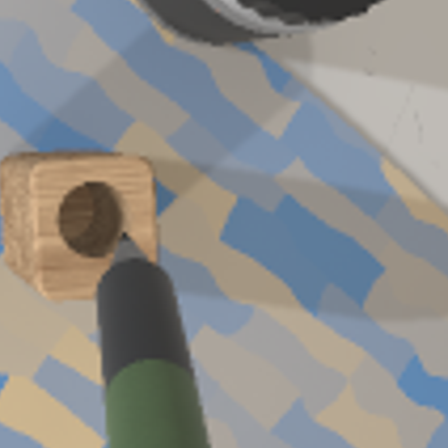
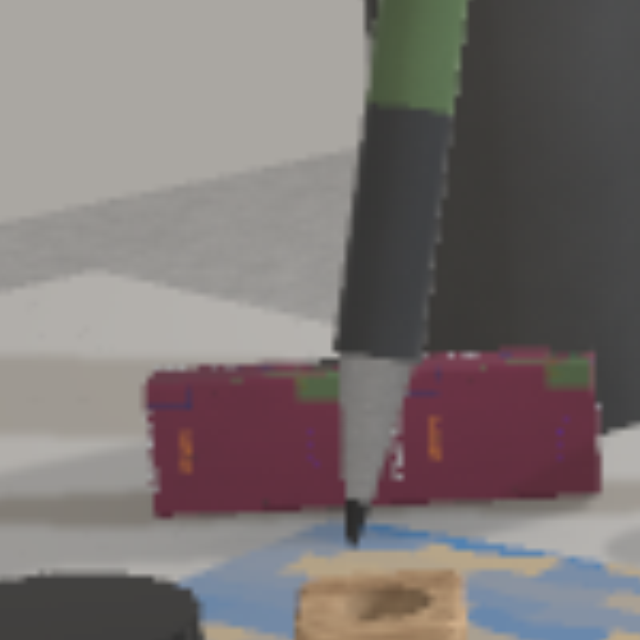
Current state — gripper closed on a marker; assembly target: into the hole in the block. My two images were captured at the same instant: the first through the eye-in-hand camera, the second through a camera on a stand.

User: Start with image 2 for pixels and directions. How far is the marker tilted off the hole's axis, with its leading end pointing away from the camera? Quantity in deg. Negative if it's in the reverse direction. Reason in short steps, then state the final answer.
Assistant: If it were straight, the marker would be seen about 73° from end-on
It's seen about 87° from end-on
Its back end leans 87 - 73 = 14° further from the camera, so its leading end points nearer to the camera
Answer: -14

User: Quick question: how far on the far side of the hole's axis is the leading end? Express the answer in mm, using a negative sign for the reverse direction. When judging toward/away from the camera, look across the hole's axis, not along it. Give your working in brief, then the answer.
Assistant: Image 2: leading end at (352, 547), hole at (381, 602)
Image 1: leading end at (125, 236), hole at (95, 219)
Let g be the gap along the axis, d the offset away from image 2's camera, and s the offset to the right in image 2
s ≈ -4.0 mm
In image 2 it looks 9.1 mm out along the axis: 0.95 g + 0.31 d = 9.1
In image 1 it looks 1.1 mm across the axis (down is positive): 0.9 d + 0.43 s = 1.1
Solving: g = 8.6 mm, d = 3.1 mm
Answer: 3.1

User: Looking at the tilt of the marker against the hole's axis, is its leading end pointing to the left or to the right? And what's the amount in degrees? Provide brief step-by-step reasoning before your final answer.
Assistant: Leading end at (352, 547)
50 mm back along its center line: (392, 237)
If it were straight, that would be at (327, 242)
The difference has a component of 65.3 px to the right
At about 6.3 px/mm, that's 65.3 / 6.3 = 10.4 mm
Its back end leans asin(10.4 / 50) = 12° that way, so its leading end points to the left
Answer: Left, 12 deg

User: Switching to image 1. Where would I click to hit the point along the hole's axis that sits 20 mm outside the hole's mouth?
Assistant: (118, 228)

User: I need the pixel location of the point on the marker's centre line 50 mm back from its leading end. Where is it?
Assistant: (143, 342)

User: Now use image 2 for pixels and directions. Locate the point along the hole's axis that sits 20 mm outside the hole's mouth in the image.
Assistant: (371, 482)

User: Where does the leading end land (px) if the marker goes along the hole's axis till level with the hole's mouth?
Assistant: (356, 599)

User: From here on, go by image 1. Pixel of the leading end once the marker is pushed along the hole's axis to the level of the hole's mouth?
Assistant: (114, 232)
